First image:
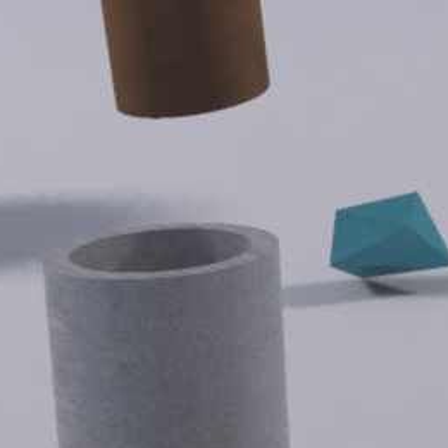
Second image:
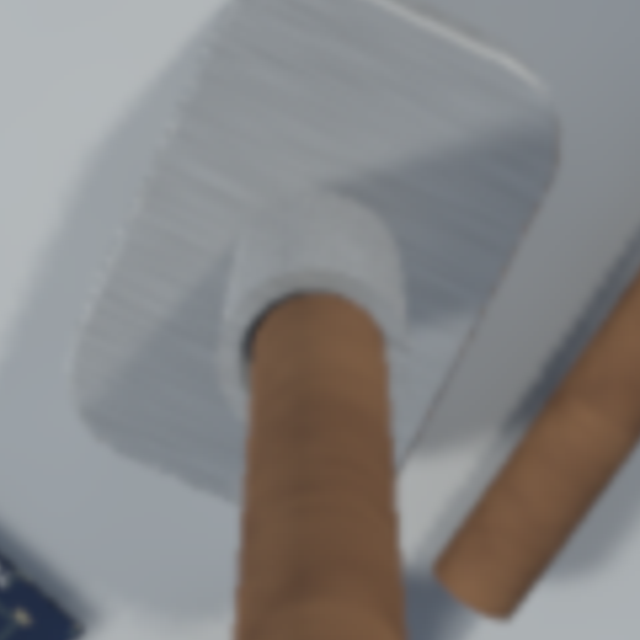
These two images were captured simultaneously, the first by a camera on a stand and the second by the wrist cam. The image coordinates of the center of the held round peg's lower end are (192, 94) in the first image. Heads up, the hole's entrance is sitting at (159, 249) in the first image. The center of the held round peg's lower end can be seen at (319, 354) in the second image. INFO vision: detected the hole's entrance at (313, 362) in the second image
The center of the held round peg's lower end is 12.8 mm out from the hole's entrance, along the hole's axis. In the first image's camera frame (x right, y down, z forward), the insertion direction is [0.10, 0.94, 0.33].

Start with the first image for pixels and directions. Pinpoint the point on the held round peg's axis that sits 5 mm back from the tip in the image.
(185, 38)
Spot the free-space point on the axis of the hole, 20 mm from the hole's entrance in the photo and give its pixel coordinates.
(144, 20)
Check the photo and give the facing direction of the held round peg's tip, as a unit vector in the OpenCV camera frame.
[0.17, 0.90, 0.41]
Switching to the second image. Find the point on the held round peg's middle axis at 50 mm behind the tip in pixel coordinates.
(319, 624)
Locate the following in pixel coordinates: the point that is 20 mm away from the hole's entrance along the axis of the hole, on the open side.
(311, 426)
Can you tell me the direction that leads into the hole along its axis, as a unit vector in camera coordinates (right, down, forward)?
[0.01, -0.32, 0.95]
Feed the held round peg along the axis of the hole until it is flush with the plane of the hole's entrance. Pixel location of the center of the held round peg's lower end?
(320, 317)
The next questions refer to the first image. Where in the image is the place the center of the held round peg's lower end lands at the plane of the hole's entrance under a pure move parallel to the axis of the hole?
(201, 237)
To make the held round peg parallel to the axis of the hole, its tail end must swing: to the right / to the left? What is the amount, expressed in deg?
Right, 4 degrees
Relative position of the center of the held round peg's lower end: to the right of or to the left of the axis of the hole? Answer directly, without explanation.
Right
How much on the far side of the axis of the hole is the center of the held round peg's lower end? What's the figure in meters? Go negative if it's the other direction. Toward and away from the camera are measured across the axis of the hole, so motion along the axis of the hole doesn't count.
0.003
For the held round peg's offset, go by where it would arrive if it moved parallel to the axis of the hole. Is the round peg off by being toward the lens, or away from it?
Away from the lens, 3 mm.
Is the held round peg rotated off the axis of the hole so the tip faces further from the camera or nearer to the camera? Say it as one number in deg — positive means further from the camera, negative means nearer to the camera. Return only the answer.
6
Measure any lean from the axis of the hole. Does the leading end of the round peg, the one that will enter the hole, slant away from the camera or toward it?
away
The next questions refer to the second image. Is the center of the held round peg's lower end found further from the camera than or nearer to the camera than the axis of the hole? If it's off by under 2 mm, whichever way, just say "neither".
Nearer
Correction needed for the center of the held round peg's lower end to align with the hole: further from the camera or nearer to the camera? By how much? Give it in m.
Further, 0.005 m
